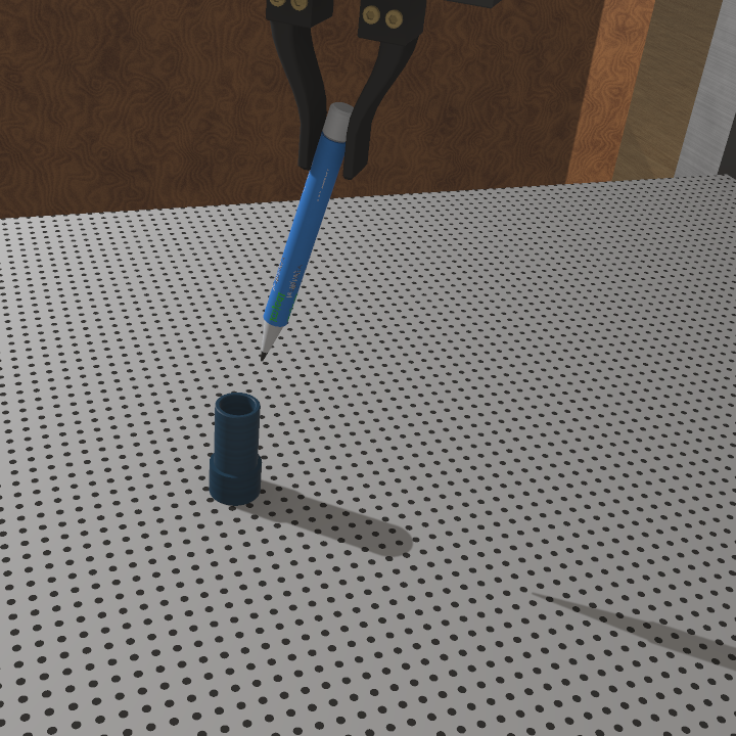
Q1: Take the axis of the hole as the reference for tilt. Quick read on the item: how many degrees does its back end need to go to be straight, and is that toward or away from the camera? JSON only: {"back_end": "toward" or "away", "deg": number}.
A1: {"back_end": "away", "deg": 4}
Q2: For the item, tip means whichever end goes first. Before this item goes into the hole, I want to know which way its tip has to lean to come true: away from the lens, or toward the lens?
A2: Toward the lens
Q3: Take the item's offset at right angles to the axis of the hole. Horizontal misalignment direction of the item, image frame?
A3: right
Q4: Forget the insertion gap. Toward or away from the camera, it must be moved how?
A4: Away from the camera
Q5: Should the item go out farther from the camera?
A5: Yes
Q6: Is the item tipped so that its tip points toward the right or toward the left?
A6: Its tip points toward the left.
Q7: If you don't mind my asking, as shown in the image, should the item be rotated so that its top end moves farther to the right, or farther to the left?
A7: Its top end should move 12° farther to the left.
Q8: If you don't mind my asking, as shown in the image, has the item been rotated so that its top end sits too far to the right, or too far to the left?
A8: Its top end sits 12° too far to the right.
